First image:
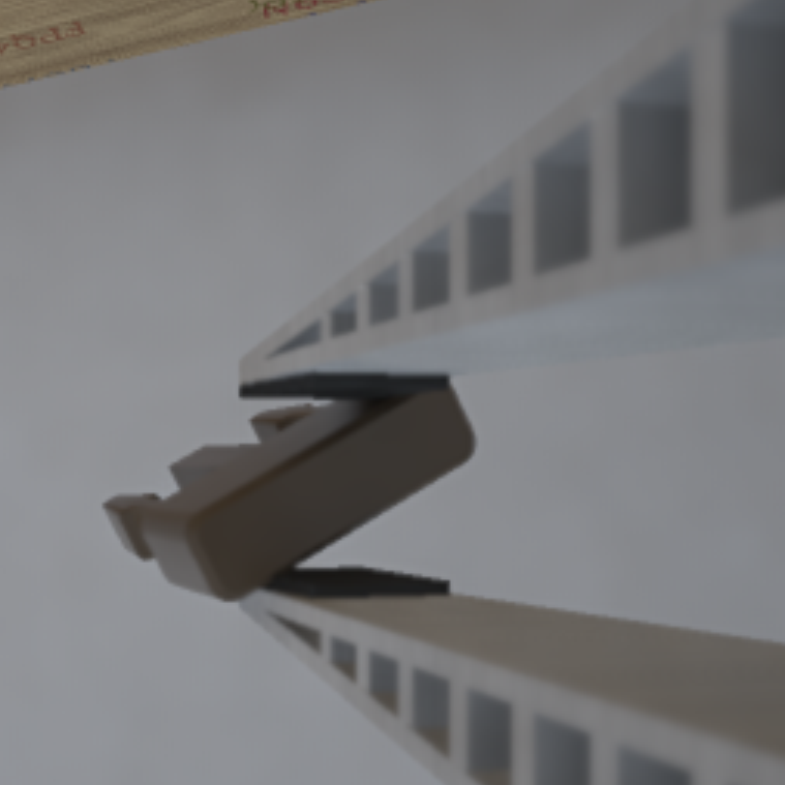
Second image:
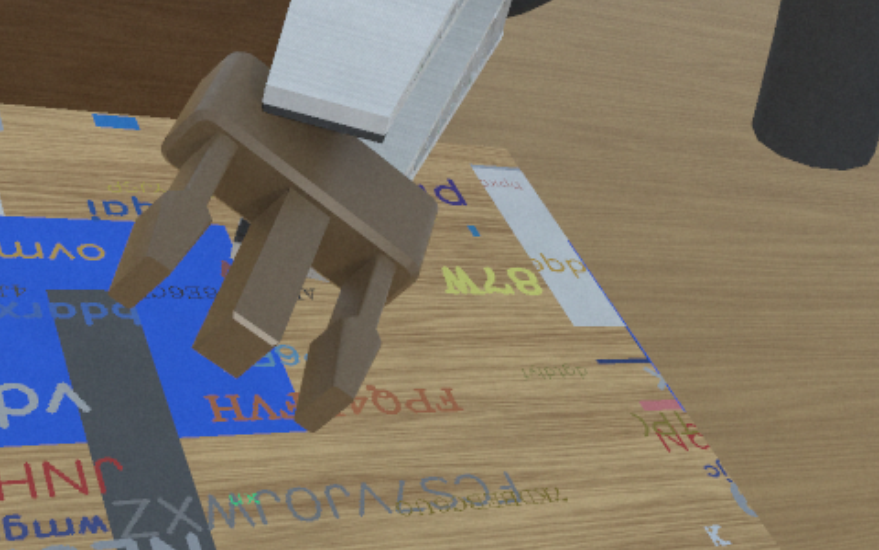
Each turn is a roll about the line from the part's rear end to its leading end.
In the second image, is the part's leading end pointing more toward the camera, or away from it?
Toward
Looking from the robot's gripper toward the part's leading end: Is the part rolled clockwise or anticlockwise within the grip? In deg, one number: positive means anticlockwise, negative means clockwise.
29
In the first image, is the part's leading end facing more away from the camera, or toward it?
Away
